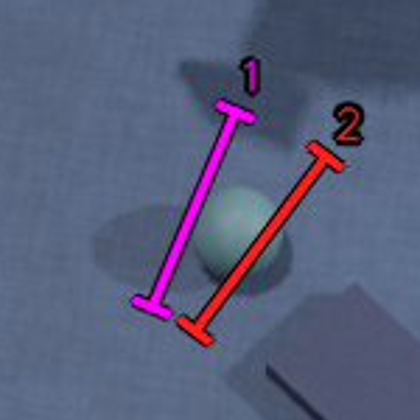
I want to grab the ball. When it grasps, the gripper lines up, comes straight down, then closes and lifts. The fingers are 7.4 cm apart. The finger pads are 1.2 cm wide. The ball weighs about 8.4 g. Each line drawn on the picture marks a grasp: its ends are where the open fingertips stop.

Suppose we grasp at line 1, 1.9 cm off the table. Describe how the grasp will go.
It slips out of the fingers as they lift.
